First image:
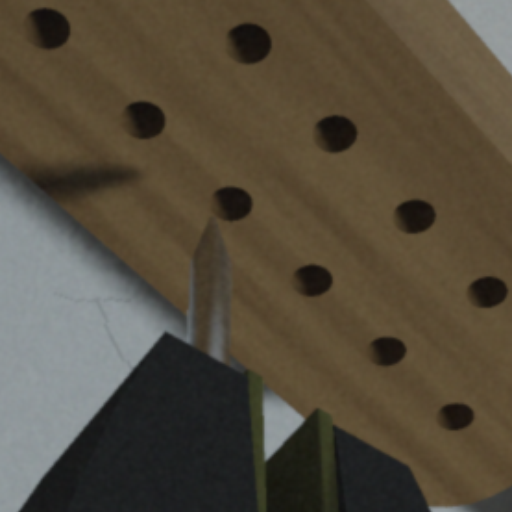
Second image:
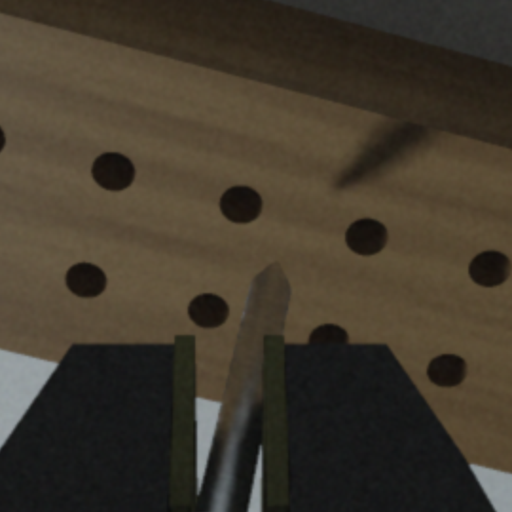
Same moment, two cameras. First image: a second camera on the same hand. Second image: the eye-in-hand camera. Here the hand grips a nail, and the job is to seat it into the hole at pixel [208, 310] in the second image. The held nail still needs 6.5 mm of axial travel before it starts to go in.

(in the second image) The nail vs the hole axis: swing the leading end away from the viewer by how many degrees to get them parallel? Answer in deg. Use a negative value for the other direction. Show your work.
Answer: Leading end at (276, 263)
30 mm back along its center line: (237, 438)
If it were straight, that would be at (264, 478)
The difference has a component of 35.3 px toward the viewer
At about 10.86 px/mm, that's 35.3 / 10.86 = 3.3 mm
Its rear end leans asin(3.3 / 30) = 6° that way, so its leading end points away from the viewer
Final answer: -6
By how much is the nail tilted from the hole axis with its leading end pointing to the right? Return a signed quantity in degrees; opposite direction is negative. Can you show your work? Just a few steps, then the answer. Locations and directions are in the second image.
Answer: Leading end at (276, 263)
30 mm back along its center line: (237, 438)
If it were straight, that would be at (264, 478)
The difference has a component of 30.6 px to the left
At about 13.7 px/mm, that's 30.6 / 13.7 = 2.2 mm
Its rear end leans asin(2.2 / 30) = 4° that way, so its leading end points to the right
Final answer: 4
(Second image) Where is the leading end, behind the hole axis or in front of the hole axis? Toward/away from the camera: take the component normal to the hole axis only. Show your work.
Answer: The second image: leading end at (276, 263), hole at (208, 310)
The first image: leading end at (212, 218), hole at (334, 134)
Let g be the gap along the axis, d the offset away from the second image's camera, and s the offset to the right in the second image
s ≈ 5.7 mm
In the second image it looks -4.7 mm out along the axis: 0.55 g + 0.84 d - 0.03 s = -4.7
In the first image it looks 6.2 mm out along the axis: 0.59 g - 0.58 d - 0.56 s = 6.2
Solving: g = 6.5 mm, d = -9.6 mm
Final answer: In front
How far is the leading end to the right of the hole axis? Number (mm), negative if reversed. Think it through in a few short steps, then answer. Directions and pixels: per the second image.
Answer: Leading end at (276, 263), hole at (208, 310)
Gap along the axis ≈ 6.5 mm
Pushed straight in, it lands at (278, 225)
Its miss has a component of 62.4 px to the right
Scale that way ≈ 10.92 px/mm
Offset = 62.4 / 10.92 = 5.7 mm
Final answer: 5.7
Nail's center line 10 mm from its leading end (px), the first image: (209, 307)
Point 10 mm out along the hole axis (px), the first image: (339, 207)
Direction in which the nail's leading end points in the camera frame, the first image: [0.02, -0.82, 0.57]
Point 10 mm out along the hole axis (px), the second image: (202, 372)
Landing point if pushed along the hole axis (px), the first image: (213, 171)
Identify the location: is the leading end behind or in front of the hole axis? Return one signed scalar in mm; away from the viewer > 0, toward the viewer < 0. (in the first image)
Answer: 3.6
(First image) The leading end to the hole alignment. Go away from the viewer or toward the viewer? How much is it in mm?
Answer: Toward, 3.6 mm
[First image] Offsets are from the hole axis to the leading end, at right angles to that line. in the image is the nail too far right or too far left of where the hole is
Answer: too far left
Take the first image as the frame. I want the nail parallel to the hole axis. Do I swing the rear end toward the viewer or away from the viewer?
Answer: Toward
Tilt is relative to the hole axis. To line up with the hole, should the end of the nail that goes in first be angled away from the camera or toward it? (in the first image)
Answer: away
